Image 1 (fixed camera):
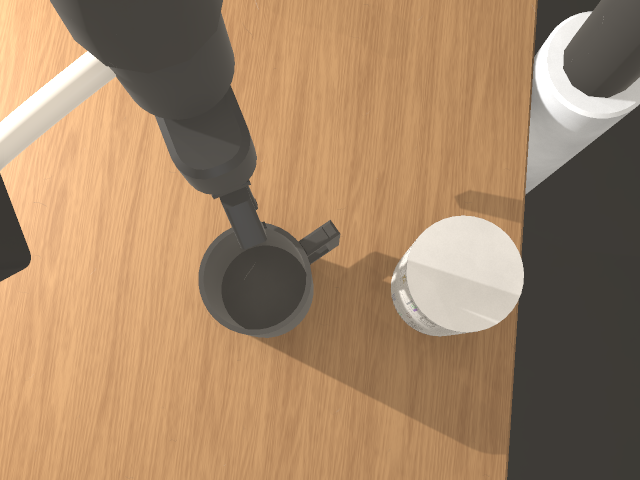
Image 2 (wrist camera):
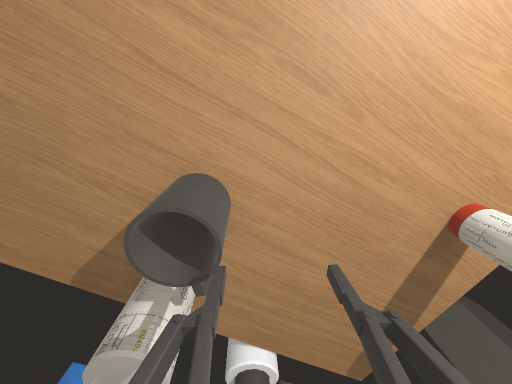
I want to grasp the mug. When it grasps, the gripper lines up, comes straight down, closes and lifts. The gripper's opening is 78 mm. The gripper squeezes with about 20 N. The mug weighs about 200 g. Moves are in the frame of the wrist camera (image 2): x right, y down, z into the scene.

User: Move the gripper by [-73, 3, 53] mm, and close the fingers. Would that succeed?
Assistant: Yes

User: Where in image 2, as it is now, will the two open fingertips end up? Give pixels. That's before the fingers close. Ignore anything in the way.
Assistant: [162, 254] and [239, 253]

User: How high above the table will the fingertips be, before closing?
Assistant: 48 mm

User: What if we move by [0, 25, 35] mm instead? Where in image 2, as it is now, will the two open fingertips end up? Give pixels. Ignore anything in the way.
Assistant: [231, 283] and [314, 282]

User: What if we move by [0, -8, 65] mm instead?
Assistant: [234, 240] and [306, 240]

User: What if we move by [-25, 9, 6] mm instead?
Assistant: [195, 279] and [293, 278]

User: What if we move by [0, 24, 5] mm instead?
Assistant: [227, 299] and [324, 297]
